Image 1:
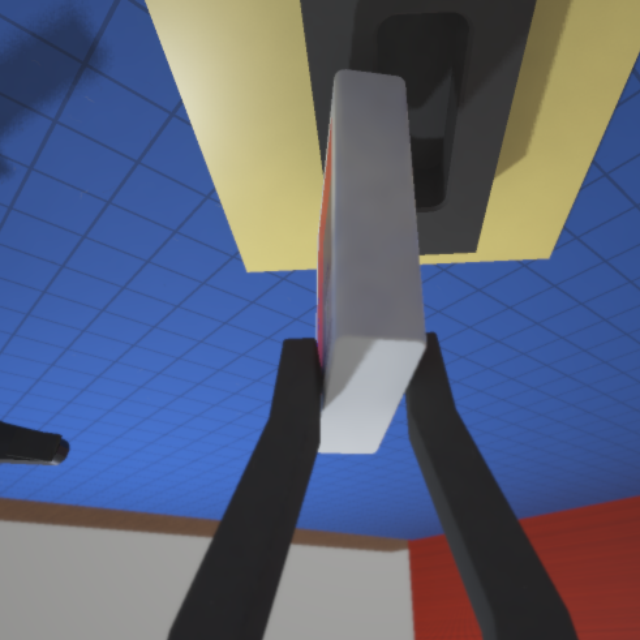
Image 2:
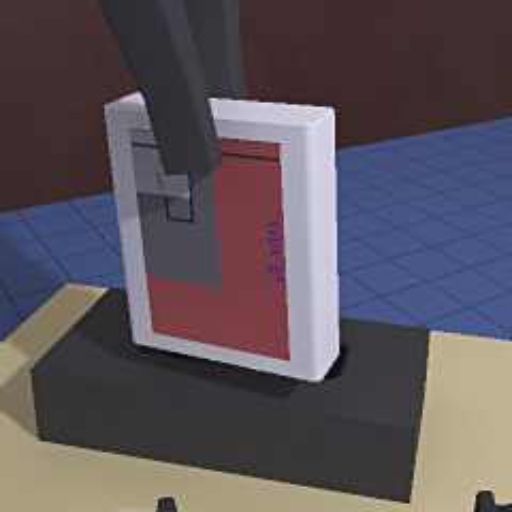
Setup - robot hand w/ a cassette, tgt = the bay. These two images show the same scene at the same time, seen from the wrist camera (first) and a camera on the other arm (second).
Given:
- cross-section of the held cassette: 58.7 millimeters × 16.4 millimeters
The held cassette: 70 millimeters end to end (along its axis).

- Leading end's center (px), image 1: x=354, y=172
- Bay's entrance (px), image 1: x=417, y=131
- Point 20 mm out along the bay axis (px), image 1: x=422, y=189
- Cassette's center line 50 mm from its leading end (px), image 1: x=358, y=330
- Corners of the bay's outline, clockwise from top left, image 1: x=376, y=18, x=472, y=14, x=444, y=209, x=379, y=212
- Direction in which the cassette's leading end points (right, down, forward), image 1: [-0.03, -0.90, 0.43]
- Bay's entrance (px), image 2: x=242, y=345
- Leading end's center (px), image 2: x=234, y=346
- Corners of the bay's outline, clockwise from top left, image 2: x=159, y=315, x=350, y=340, x=337, y=379, x=132, y=349
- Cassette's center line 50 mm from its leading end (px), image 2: x=221, y=181
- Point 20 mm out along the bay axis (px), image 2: x=242, y=287
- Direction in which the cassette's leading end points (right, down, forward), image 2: [0.03, 0.94, 0.34]
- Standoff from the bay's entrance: 11 mm
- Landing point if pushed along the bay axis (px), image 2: x=234, y=378
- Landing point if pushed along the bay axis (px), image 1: x=353, y=142
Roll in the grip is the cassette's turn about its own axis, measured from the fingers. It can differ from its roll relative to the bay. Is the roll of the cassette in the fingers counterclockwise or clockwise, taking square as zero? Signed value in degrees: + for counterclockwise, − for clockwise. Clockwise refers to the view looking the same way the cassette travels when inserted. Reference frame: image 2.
-10
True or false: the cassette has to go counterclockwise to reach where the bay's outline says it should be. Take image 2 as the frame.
True.
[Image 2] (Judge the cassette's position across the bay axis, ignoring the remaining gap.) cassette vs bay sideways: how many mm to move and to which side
3 mm, right
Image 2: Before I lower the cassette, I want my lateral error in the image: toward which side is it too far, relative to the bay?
The left.
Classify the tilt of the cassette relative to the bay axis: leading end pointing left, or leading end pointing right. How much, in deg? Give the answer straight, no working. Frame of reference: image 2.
Right, 3 degrees
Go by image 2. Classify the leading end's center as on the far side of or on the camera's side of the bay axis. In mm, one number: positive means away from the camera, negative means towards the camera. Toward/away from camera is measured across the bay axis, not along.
-17
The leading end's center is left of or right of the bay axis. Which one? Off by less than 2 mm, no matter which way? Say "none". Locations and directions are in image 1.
Left
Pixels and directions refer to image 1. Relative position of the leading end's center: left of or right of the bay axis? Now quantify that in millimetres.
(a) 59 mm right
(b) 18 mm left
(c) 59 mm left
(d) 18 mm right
b
